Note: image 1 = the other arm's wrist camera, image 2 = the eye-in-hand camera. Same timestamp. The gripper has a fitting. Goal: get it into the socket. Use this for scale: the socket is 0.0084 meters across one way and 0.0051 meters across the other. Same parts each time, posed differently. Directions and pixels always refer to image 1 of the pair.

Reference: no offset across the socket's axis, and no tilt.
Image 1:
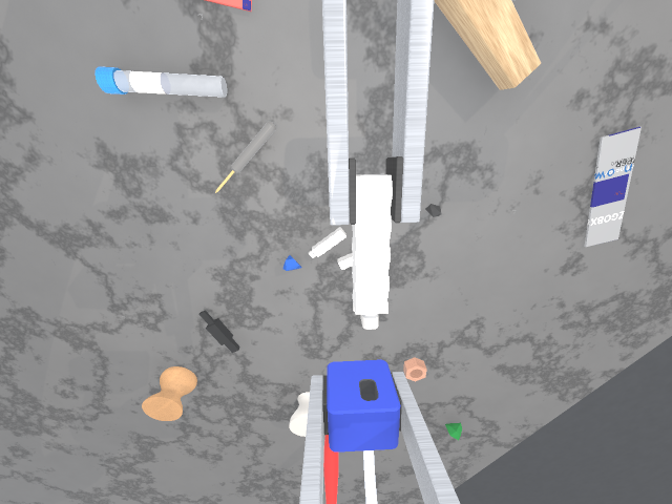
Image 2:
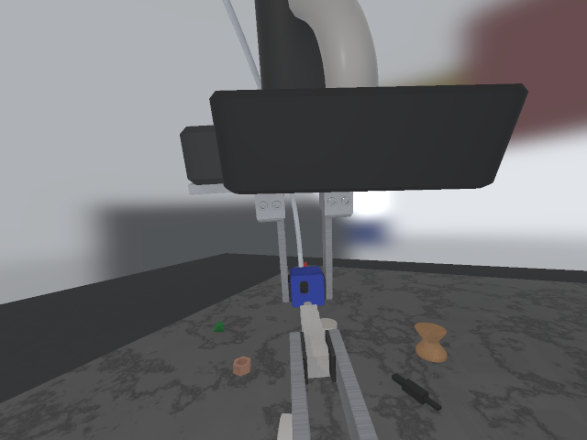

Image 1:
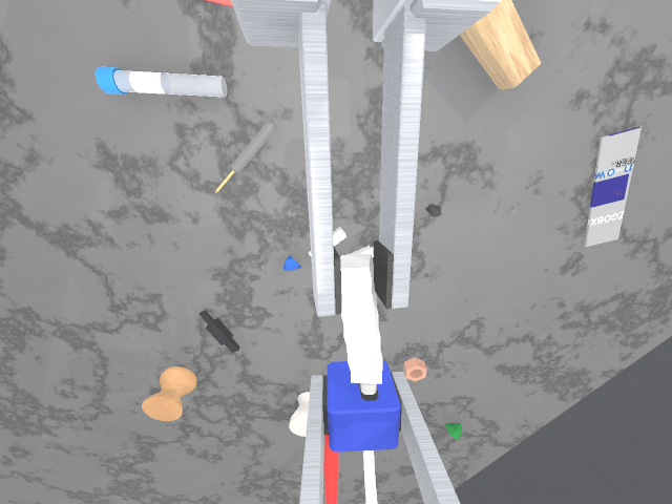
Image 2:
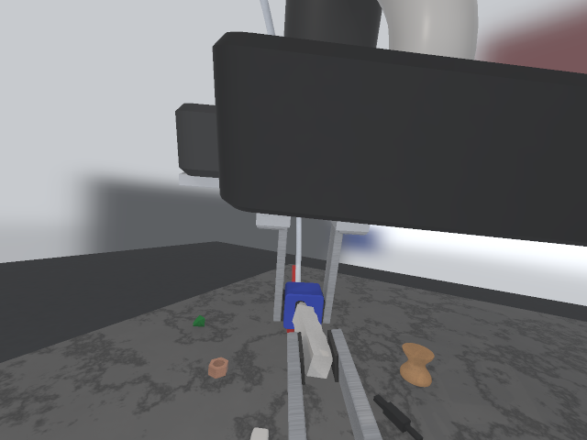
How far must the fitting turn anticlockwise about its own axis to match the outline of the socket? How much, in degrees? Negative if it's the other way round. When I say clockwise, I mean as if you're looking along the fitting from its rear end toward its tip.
12.2
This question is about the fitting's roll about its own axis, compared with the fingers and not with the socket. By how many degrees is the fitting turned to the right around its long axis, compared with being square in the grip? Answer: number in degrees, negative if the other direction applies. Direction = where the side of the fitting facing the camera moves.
-19.5
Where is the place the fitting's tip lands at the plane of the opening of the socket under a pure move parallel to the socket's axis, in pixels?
(369, 394)
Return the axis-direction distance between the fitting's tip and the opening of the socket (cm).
0.39

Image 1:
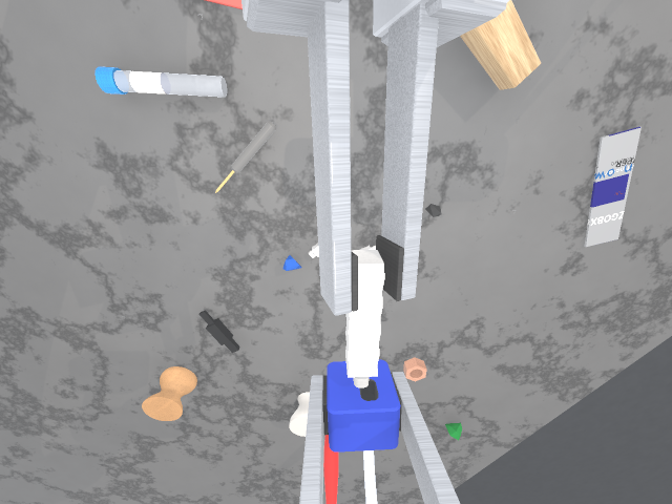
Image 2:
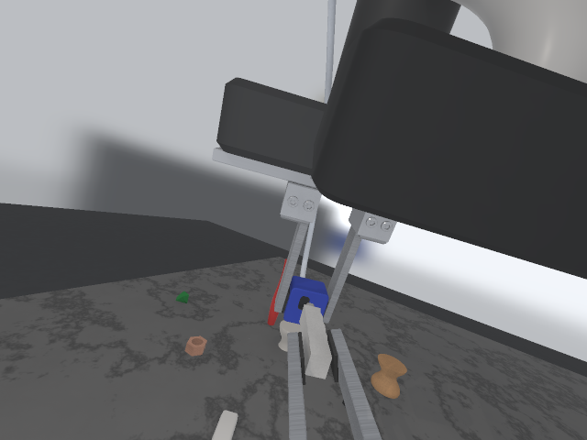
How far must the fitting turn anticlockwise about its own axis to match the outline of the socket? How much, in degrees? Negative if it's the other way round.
-0.1
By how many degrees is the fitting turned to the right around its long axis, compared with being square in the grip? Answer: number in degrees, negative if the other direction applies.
-18.2
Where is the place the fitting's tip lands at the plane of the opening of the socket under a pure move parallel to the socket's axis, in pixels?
(360, 389)
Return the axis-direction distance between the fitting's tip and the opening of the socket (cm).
0.46

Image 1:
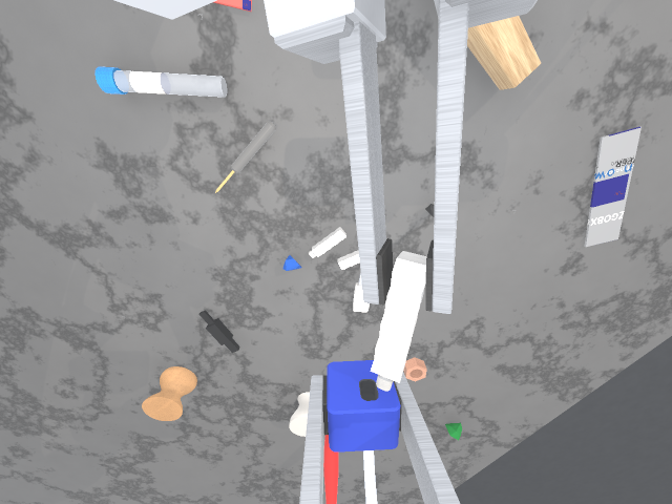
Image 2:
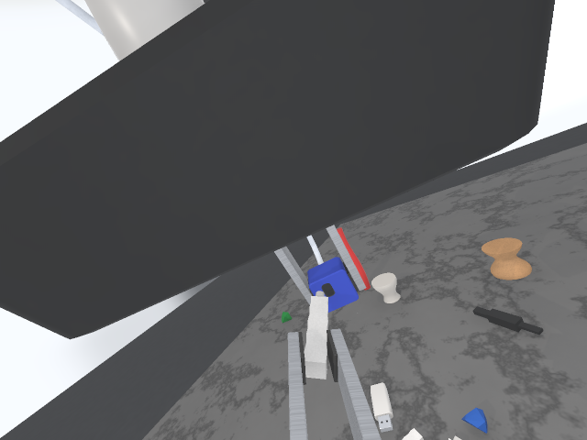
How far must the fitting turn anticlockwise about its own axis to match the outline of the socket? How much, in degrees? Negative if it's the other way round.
25.2
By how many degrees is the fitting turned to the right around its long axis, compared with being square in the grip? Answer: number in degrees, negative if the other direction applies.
0.8
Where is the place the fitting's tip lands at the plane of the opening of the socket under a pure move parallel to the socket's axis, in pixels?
(384, 390)
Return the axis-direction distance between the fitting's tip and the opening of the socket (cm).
0.33

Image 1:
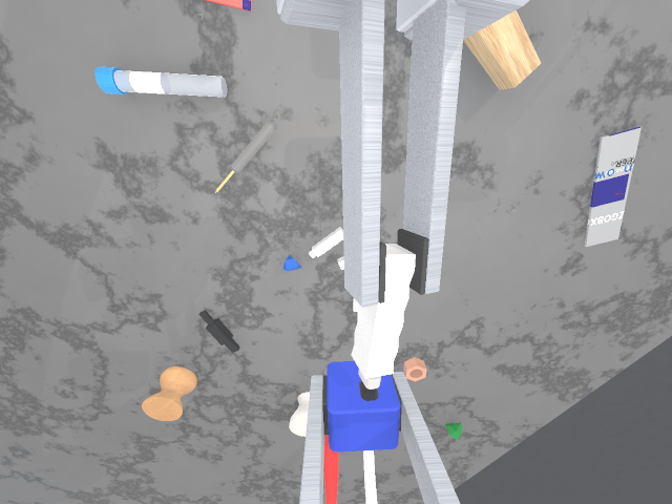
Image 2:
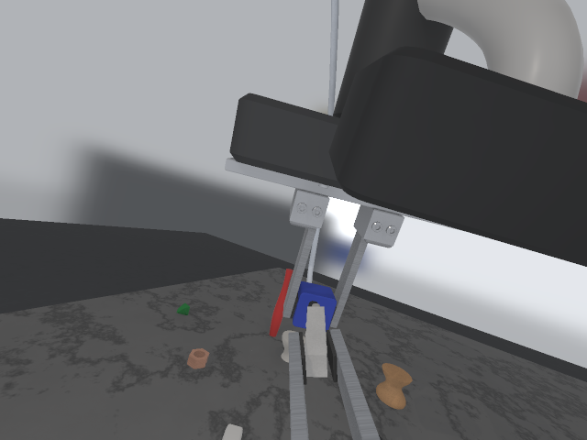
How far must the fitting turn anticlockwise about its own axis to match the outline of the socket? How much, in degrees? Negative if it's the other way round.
-17.5
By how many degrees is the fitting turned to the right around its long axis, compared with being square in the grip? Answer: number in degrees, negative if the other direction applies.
-0.2
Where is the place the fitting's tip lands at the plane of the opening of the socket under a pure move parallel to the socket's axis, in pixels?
(368, 397)
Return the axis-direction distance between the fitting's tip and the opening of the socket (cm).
0.68

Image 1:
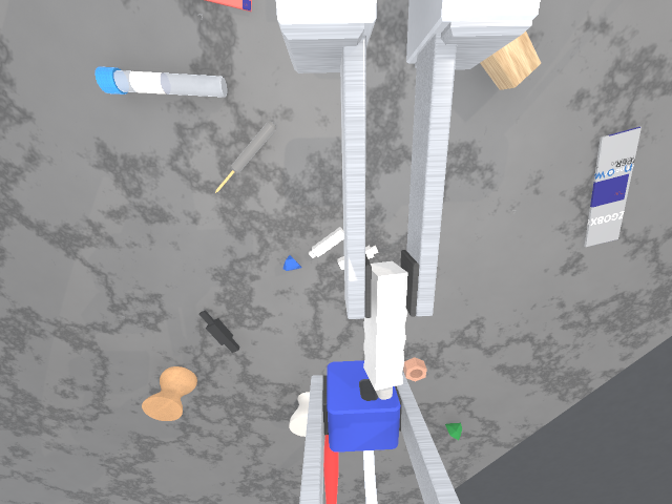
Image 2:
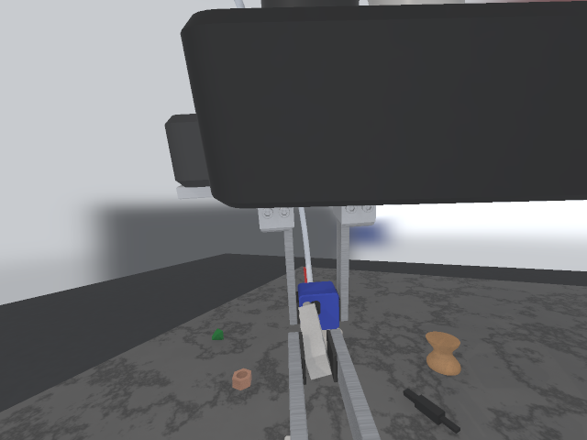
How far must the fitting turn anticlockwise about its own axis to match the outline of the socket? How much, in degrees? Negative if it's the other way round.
-12.3
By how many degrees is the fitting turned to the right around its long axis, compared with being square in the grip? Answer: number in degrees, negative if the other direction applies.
12.3
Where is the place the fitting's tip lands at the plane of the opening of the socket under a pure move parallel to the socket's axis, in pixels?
(382, 390)
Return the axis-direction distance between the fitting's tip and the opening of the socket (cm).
0.01
